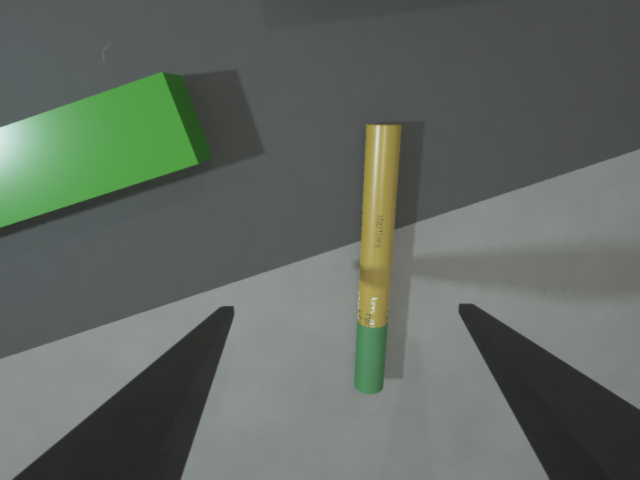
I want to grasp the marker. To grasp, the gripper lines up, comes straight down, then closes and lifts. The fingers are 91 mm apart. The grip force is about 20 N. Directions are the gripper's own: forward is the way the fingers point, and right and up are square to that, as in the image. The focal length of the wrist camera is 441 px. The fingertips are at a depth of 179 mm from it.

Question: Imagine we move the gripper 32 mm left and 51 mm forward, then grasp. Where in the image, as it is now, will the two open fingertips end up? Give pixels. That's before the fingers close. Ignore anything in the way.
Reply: [190, 266] and [366, 264]

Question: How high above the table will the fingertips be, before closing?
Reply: 4 mm

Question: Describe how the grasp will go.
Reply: A finger hits the marker on the way in.

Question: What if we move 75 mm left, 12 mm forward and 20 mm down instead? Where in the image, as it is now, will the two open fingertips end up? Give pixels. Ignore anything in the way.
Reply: [75, 339] and [279, 337]

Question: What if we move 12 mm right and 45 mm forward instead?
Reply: [274, 269] and [456, 267]

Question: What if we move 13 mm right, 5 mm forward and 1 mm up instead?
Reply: [267, 302] and [486, 299]

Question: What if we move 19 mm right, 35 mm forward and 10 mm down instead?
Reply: [287, 295] and [473, 293]
